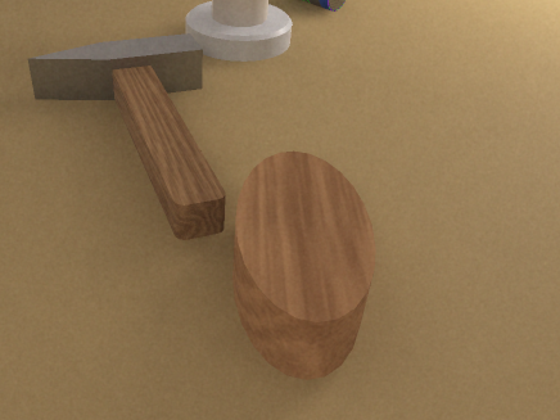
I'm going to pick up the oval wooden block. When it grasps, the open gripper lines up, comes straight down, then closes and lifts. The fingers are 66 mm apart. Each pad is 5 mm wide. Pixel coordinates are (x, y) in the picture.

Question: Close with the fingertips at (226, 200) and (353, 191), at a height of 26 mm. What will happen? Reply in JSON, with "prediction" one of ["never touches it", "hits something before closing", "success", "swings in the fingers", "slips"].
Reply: {"prediction": "success"}
